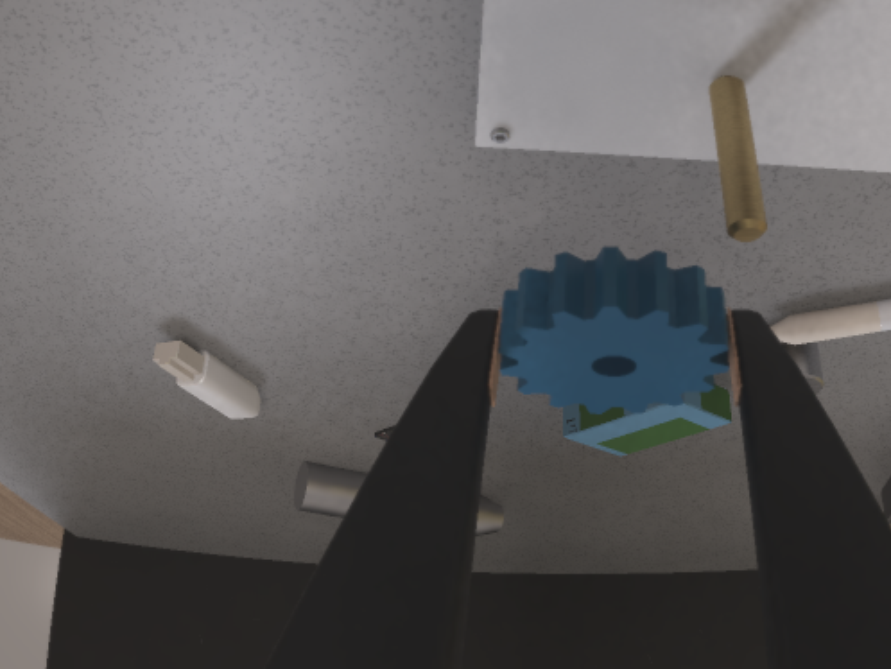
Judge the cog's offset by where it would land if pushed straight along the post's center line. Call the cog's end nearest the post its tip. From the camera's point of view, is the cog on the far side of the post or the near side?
The far side
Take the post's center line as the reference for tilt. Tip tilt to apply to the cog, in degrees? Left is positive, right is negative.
+2°
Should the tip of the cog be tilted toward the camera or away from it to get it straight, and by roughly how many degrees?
Toward the camera, 4°
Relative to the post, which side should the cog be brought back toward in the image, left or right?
Right
